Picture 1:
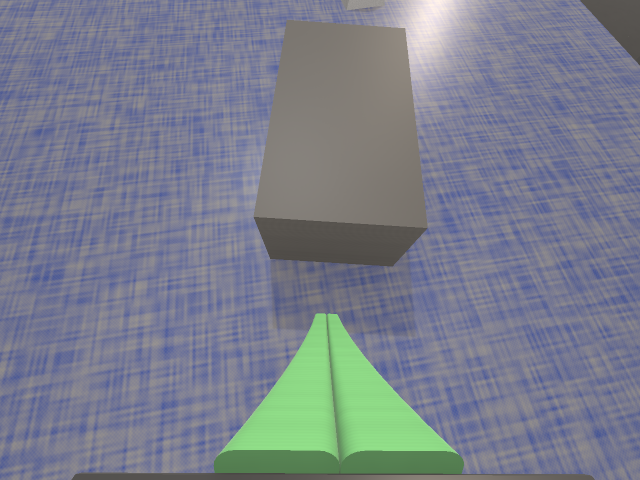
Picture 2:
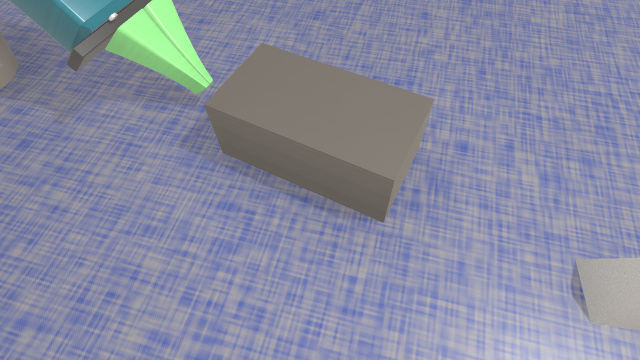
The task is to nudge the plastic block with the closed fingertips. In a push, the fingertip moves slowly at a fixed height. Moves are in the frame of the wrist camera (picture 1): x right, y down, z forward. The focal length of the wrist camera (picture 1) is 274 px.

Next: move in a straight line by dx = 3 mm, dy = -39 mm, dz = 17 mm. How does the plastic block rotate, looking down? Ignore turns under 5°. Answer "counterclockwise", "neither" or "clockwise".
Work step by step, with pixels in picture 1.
The push goes from (325, 330) to (332, 224).
In picture 1, it goes mostly up.
The center of mass is at (338, 141). Projected to the push's height, it's at (337, 150).
The push's line passes through the center of mass.
Pushing up, through the center of mass, slides it with almost no turn.
Answer: neither
